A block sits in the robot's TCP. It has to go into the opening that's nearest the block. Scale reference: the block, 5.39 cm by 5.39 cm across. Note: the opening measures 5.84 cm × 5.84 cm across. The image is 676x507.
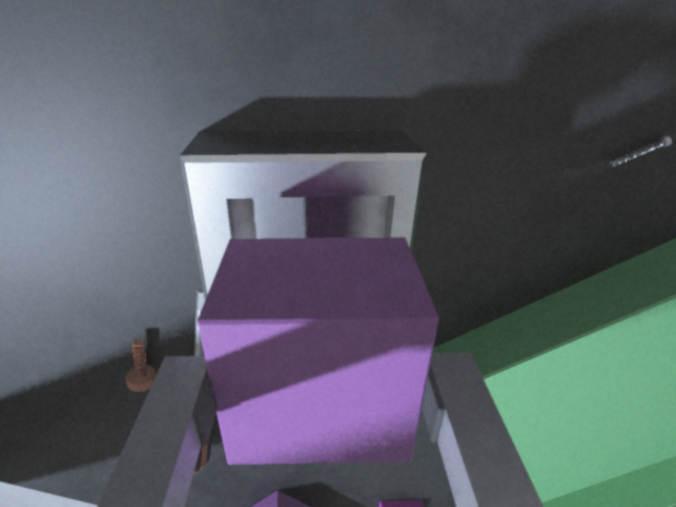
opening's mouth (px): (312, 268)
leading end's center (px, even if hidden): (318, 306)
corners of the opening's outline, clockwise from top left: (226, 198), (395, 195), (380, 324), (242, 330)
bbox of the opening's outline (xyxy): [226, 195, 395, 330]
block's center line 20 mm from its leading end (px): (318, 347)
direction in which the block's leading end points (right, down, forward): [-0.02, -0.51, 0.86]
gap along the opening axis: 20.0 mm
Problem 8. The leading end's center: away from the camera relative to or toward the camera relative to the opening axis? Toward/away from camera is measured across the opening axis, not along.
away
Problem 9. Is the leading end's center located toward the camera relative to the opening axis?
no
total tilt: 4°
